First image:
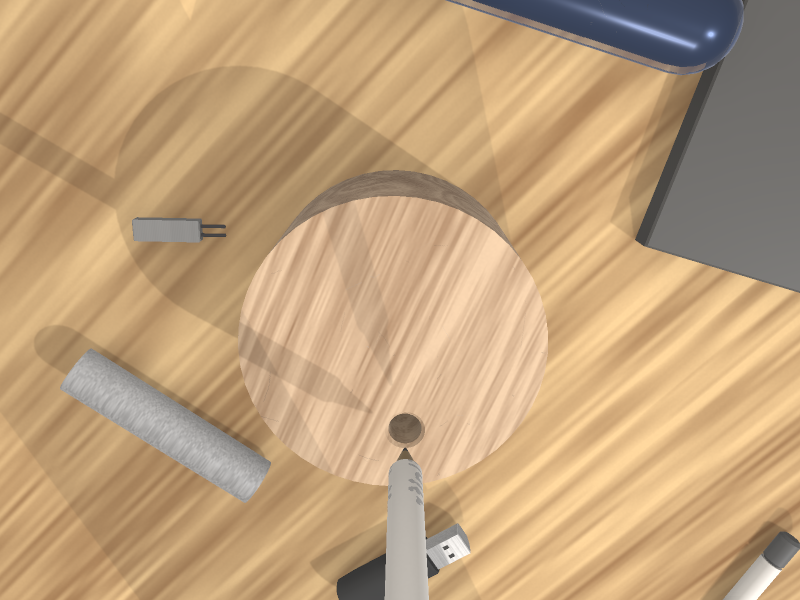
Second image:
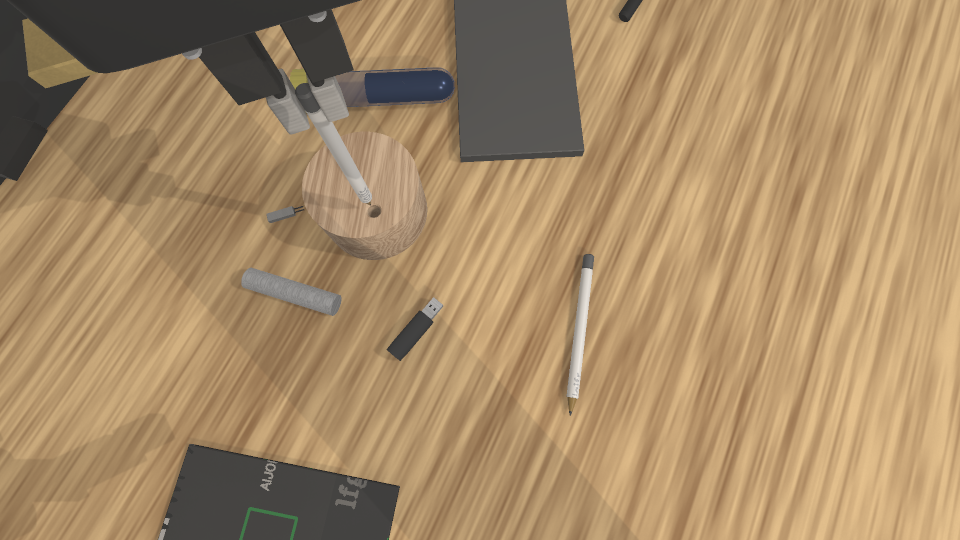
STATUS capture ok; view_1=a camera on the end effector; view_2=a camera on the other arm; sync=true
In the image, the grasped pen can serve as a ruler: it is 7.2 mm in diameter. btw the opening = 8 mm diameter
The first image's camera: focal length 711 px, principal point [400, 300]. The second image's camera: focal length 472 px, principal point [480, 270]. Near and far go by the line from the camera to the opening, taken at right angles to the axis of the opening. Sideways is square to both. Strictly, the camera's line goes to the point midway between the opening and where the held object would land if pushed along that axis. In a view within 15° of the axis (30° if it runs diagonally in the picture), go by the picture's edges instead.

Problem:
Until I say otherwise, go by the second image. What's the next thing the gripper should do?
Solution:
It's lined up and straight, so guide it straight in.
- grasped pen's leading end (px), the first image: [405, 448]
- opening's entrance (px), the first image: [404, 430]
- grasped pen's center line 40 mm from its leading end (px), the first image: [406, 563]
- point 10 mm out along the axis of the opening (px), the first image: [405, 451]
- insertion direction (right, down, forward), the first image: [0.00, -0.30, 0.95]
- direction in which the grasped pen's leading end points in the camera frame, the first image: [0.00, -0.30, 0.96]
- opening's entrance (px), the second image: [373, 210]
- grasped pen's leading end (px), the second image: [370, 205]
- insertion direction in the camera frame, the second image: [0.01, 0.27, 0.96]
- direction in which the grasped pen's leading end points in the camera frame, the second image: [0.01, 0.28, 0.96]
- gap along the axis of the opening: 8.6 mm
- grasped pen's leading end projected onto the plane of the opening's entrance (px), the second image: [373, 210]
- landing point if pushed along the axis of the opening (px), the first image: [404, 430]
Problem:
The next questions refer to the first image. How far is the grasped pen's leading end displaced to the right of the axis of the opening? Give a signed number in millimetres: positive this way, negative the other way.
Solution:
0.0
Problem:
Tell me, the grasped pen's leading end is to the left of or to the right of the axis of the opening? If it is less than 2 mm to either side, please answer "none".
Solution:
none
